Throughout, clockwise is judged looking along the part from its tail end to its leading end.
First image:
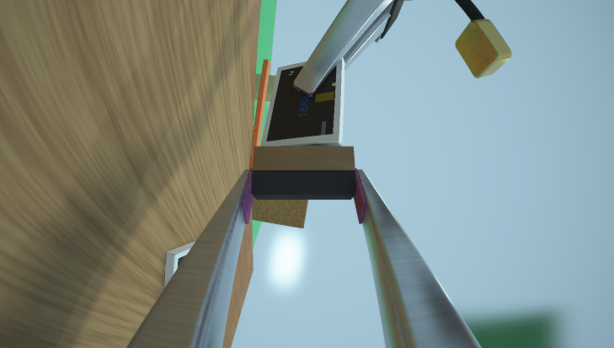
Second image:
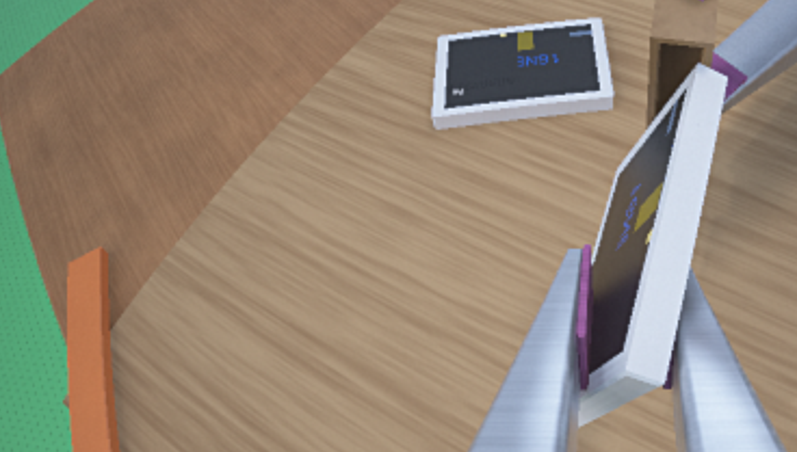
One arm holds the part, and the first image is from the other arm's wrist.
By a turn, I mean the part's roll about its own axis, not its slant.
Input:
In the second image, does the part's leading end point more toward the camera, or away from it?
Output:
away
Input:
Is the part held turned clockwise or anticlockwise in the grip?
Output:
clockwise
